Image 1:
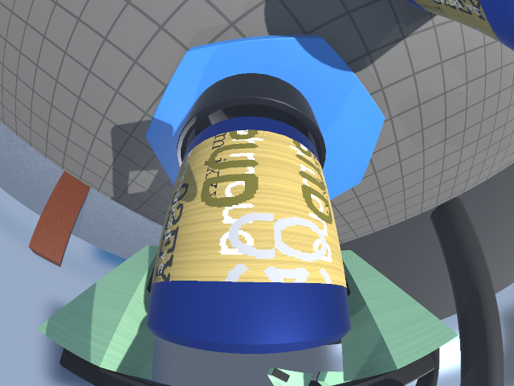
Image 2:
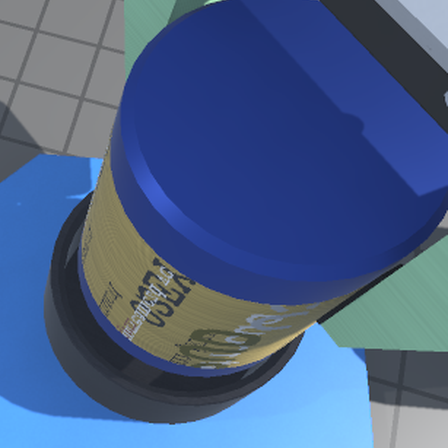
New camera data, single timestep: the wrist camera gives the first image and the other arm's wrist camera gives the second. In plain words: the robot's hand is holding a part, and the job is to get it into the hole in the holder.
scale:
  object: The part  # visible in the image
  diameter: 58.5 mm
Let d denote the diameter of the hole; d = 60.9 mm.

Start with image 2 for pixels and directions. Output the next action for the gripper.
Shift the part 1.2 mm to the left. Then slide it straight in.
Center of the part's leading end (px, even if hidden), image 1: (251, 171)
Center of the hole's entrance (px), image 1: (250, 165)
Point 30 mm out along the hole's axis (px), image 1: (249, 224)
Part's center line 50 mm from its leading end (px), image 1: (249, 292)
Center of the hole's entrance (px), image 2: (180, 277)
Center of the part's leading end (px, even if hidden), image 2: (189, 269)
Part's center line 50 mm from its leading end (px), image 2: (259, 167)
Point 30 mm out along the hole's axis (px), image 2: (214, 227)
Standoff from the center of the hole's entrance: 4.8 mm
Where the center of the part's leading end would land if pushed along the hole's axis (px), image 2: (184, 276)
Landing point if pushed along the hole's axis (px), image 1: (251, 163)
